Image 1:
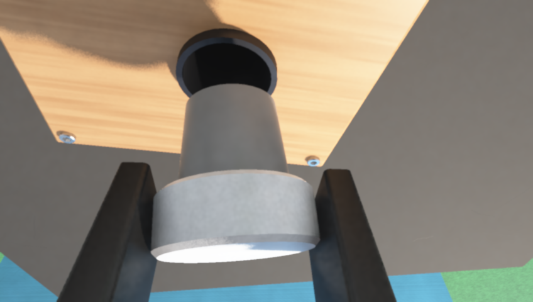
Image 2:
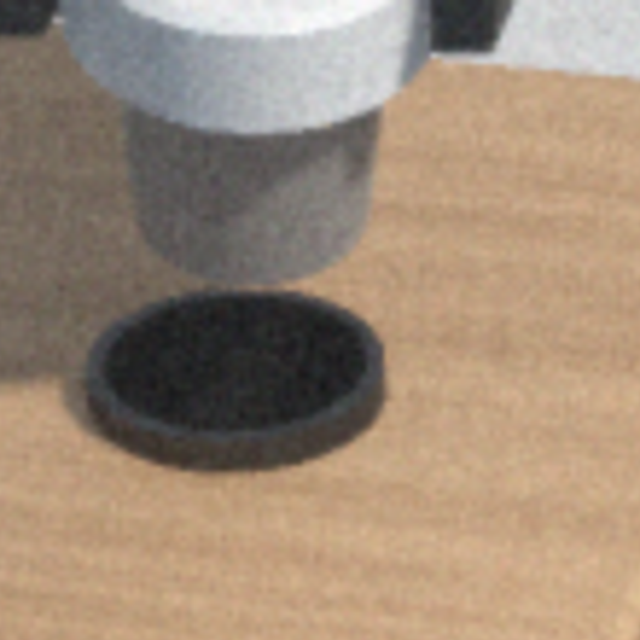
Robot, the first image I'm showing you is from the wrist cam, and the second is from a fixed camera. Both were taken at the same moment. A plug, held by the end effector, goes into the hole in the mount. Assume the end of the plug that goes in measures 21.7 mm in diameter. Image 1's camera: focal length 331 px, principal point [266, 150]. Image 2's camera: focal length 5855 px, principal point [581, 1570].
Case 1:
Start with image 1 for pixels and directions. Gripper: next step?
Tilt the plug's back end 5.4° left and 10.8° closer to the camera, pivoting on its leading end. Move the plug 1 mm left and 3 mm farther from the camera. Then guide it straight in.
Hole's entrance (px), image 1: [227, 79]
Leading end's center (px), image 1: [231, 109]
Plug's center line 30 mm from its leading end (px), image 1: [238, 252]
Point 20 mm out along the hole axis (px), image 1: [222, 146]
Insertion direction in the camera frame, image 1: [-0.01, -0.83, 0.56]
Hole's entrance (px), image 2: [235, 362]
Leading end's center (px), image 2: [251, 206]
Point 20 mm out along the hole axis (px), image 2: [220, 142]
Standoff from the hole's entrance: 13 mm
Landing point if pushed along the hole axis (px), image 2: [259, 342]
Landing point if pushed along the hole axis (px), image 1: [233, 69]
